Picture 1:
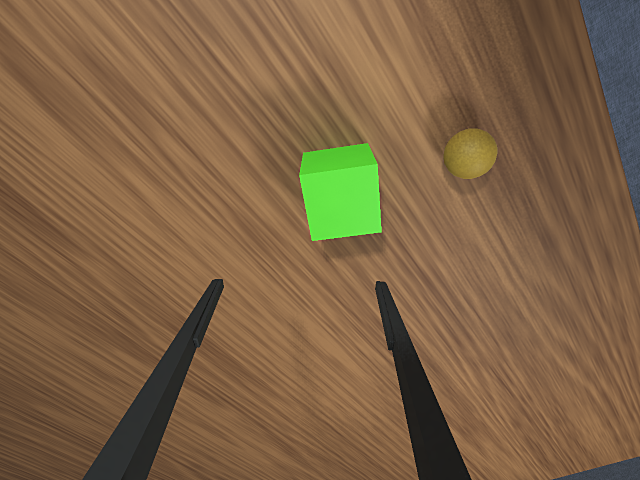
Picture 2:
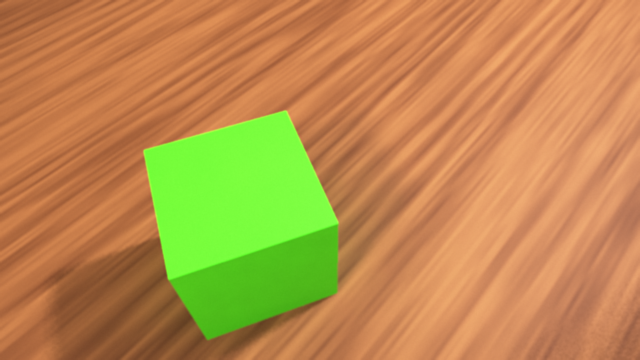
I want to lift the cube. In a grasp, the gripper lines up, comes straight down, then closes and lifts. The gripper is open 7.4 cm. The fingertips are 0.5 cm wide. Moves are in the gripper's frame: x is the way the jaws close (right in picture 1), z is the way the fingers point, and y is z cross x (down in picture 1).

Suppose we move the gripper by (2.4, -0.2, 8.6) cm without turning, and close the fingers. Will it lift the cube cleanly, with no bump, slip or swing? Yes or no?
No

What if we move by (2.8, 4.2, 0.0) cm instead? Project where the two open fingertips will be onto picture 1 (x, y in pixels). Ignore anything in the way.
(284, 343) and (417, 344)

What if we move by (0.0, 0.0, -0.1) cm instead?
(222, 284) and (375, 286)

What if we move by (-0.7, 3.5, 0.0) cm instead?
(220, 333) and (356, 334)

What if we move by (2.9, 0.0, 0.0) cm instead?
(283, 283) and (434, 285)
